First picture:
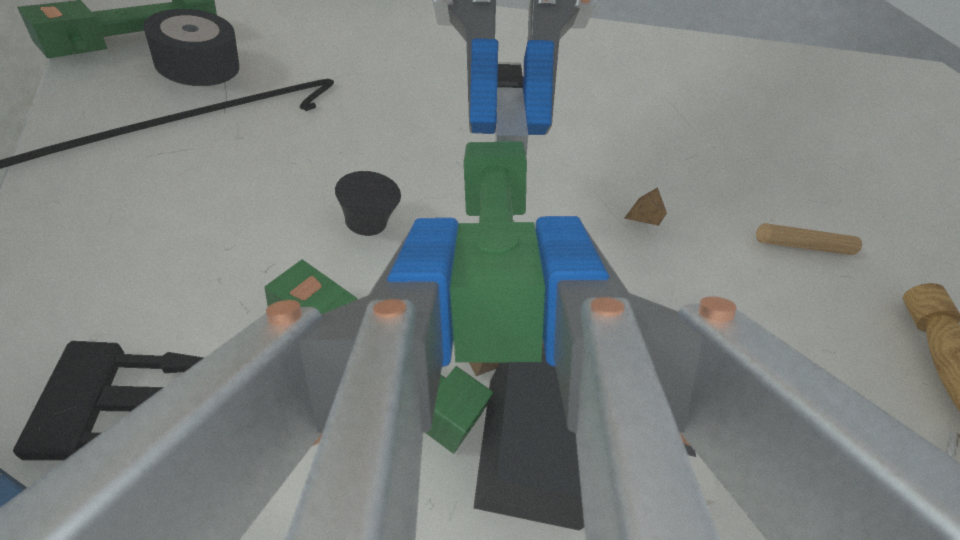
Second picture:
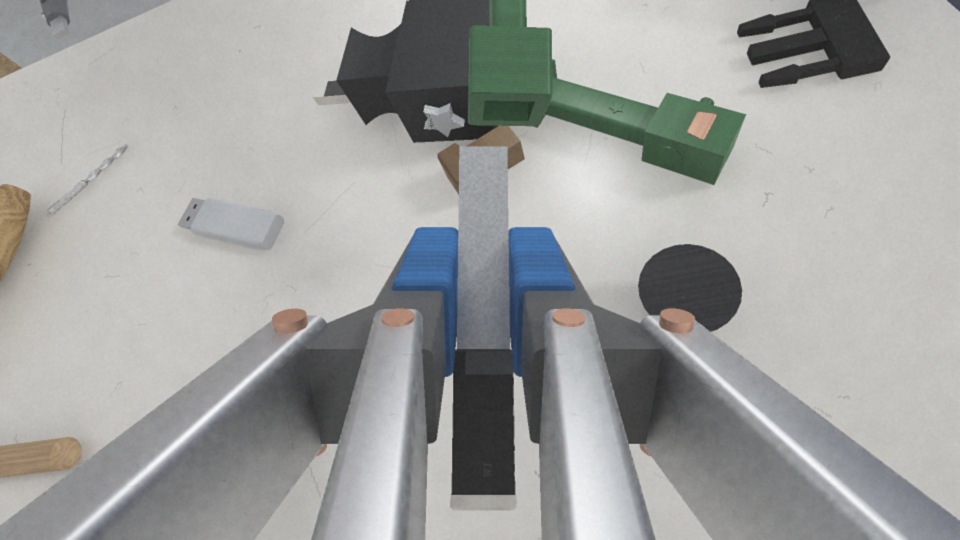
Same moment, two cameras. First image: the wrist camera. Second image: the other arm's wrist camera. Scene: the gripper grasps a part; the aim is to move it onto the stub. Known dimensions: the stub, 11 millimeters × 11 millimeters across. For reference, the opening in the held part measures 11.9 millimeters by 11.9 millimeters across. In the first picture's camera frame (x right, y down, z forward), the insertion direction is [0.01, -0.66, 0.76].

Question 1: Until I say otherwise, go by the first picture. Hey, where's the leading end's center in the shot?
(495, 169)

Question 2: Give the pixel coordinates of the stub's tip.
(511, 150)

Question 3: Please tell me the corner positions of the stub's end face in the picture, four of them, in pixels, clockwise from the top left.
(497, 135), (528, 135), (525, 164), (495, 163)

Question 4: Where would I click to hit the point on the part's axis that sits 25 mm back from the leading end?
(495, 198)

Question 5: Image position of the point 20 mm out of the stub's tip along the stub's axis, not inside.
(513, 178)

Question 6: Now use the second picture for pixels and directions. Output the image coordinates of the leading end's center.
(507, 111)

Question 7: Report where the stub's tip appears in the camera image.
(483, 158)

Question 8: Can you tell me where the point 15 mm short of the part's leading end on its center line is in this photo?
(507, 53)

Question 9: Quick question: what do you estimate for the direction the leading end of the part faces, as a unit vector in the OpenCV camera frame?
[0.00, 1.00, -0.08]

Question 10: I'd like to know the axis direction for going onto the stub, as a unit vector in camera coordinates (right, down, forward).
[0.00, 0.97, -0.24]

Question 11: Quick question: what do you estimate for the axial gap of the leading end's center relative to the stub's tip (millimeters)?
13.1

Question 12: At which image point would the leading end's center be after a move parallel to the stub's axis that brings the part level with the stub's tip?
(508, 159)

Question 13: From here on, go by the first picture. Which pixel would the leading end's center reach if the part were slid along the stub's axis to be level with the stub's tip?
(495, 151)

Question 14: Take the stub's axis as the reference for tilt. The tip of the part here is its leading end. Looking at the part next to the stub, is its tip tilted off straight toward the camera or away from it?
Its tip is tilted off away from the camera.

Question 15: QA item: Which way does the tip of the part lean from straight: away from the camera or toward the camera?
The tip leans 9° away from the camera.

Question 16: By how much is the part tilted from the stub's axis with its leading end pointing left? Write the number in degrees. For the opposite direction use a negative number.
1
